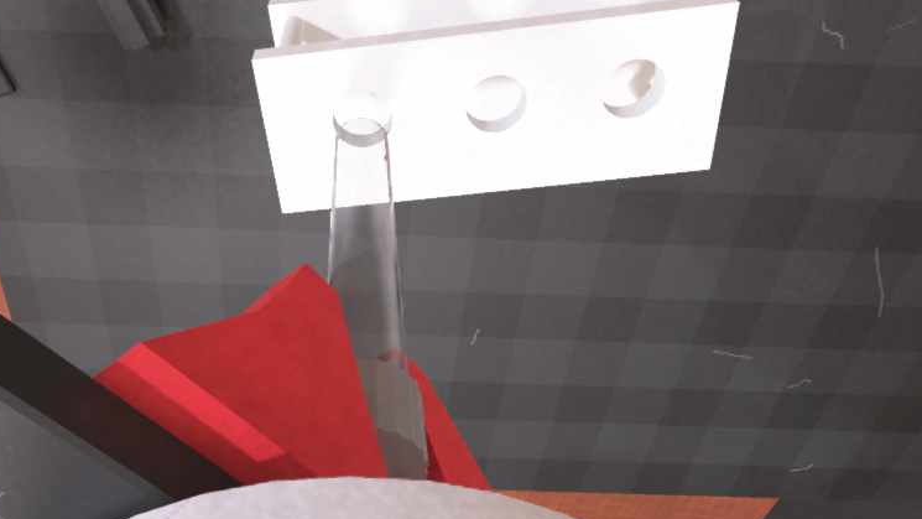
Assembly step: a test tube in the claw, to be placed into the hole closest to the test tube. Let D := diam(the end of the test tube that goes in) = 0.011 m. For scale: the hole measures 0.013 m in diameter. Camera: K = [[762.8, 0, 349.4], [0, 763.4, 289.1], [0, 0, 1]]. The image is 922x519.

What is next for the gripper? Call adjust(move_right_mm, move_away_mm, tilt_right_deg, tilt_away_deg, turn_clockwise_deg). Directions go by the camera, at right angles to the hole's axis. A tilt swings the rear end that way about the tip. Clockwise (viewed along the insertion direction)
adjust(0.4, 0.6, 0, 0, 0)
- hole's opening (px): (362, 119)
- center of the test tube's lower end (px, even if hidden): (361, 141)
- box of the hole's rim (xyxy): [332, 90, 393, 147]
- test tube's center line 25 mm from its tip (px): (362, 203)

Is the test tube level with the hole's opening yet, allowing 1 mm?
no
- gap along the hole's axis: 11.6 mm
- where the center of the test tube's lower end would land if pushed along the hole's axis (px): (360, 117)
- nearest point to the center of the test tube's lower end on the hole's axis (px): (363, 143)
